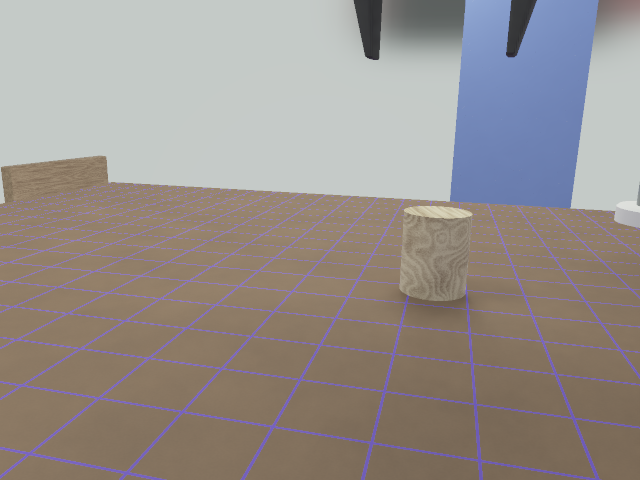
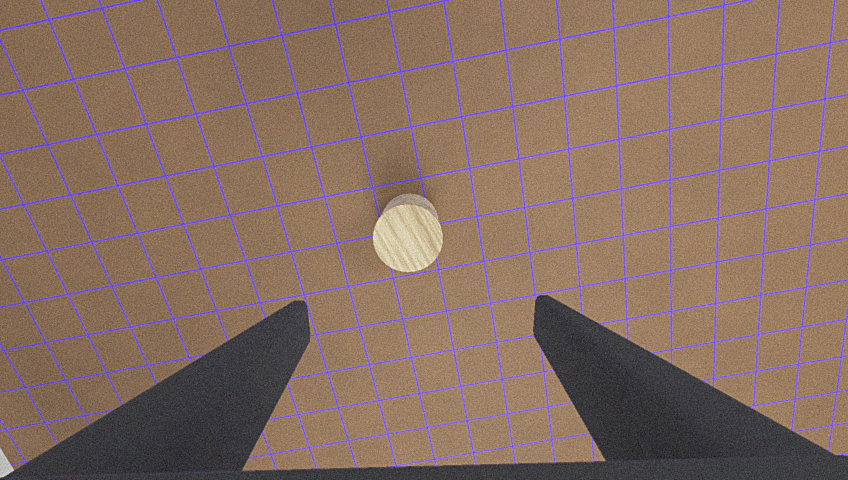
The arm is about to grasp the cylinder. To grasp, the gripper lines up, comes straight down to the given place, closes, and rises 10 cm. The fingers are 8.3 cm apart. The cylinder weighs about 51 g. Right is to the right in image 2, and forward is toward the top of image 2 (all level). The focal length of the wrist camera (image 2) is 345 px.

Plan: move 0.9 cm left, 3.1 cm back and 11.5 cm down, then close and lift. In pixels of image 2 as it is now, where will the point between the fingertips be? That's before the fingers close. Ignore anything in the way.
[407, 281]

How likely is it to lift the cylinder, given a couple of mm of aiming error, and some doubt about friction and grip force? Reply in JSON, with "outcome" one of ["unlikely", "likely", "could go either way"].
{"outcome": "unlikely"}

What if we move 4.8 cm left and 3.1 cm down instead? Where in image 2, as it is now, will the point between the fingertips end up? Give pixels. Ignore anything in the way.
[315, 286]

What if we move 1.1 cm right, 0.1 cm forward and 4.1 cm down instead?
[444, 274]
